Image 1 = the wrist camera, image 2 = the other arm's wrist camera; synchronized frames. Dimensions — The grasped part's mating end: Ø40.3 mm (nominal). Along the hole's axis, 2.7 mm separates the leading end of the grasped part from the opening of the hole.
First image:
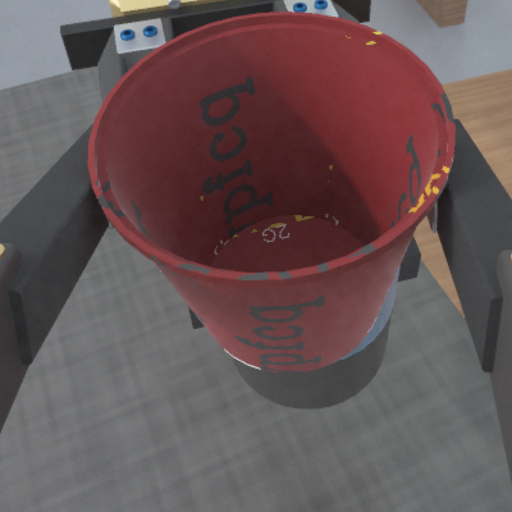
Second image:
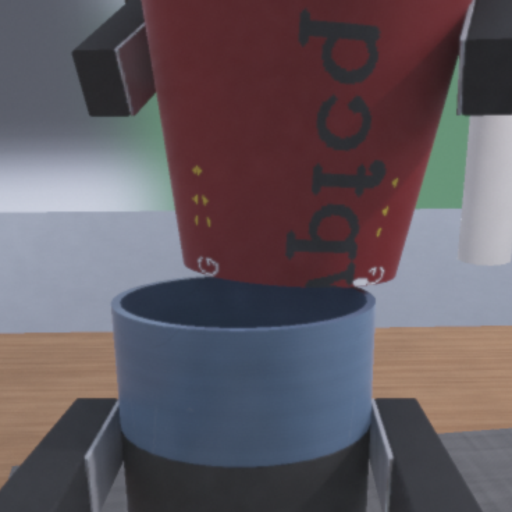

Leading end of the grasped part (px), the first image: [291, 287]
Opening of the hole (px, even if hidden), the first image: [308, 234]
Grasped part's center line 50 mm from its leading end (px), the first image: [271, 131]
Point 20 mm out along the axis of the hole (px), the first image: [308, 179]
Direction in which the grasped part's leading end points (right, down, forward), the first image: [0.06, 0.67, 0.74]
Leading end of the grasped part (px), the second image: [289, 267]
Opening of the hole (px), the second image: [244, 297]
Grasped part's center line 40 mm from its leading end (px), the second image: [303, 34]
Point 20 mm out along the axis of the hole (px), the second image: [242, 177]
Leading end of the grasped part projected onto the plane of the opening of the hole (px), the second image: [289, 281]
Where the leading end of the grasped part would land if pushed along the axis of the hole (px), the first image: [291, 293]
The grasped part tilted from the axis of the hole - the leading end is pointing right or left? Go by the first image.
Right
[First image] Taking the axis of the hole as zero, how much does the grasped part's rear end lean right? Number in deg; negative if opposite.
-3.0
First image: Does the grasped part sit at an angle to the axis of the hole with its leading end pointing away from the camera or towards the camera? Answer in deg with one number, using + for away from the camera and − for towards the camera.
1.7
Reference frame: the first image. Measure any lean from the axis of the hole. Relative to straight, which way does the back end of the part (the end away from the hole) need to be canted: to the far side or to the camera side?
Far side
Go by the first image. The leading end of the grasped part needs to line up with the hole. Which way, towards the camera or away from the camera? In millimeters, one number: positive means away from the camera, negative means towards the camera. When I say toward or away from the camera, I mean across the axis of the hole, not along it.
16.4
